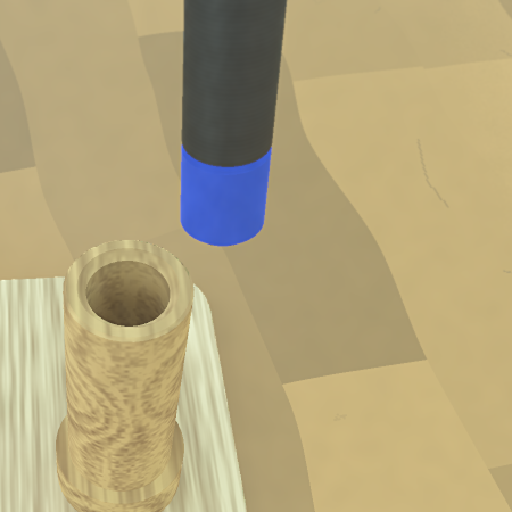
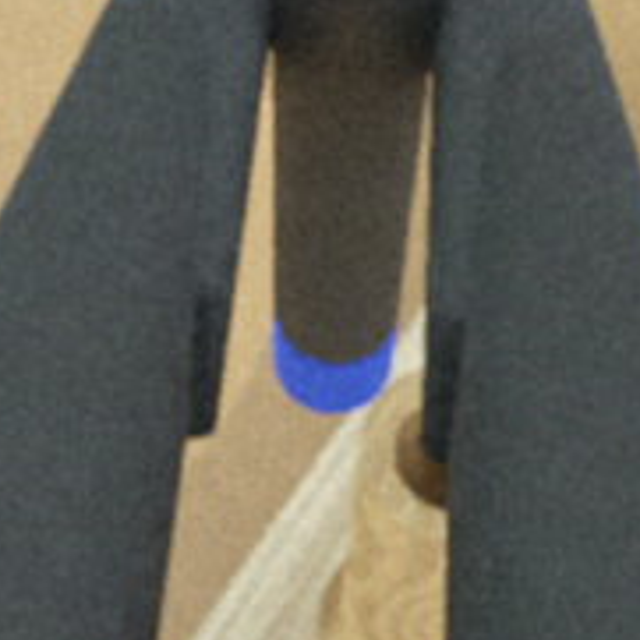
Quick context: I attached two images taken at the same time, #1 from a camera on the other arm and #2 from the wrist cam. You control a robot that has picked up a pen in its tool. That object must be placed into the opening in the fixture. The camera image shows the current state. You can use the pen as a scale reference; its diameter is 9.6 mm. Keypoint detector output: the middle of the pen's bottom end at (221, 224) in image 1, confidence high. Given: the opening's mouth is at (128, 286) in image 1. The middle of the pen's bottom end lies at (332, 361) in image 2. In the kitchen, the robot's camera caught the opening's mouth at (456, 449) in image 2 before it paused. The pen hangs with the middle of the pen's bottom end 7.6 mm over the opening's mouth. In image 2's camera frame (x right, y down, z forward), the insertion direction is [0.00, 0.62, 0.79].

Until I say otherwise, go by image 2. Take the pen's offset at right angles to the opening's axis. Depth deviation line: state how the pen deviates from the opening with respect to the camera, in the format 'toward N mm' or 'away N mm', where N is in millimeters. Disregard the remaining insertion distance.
away 2.1 mm

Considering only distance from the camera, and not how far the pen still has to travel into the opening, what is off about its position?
It is too far from the camera

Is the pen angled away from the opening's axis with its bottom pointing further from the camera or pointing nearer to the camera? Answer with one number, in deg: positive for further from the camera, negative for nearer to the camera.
7

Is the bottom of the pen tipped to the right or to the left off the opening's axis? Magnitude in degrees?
0°
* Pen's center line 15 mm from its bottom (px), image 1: (228, 115)
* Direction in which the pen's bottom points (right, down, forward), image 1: [0.08, 0.67, 0.73]
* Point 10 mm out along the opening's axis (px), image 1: (131, 231)
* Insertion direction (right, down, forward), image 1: [0.02, 0.59, 0.81]
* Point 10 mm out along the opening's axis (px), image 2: (468, 392)
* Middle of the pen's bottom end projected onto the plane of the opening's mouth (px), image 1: (214, 266)
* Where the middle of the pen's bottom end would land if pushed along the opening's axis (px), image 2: (328, 404)

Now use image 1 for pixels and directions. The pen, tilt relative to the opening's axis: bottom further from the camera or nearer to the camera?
Nearer

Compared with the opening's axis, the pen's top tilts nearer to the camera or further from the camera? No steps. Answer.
Further

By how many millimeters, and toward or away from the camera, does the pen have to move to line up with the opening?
4.6 mm toward the camera.

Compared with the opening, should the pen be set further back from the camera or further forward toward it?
Further forward
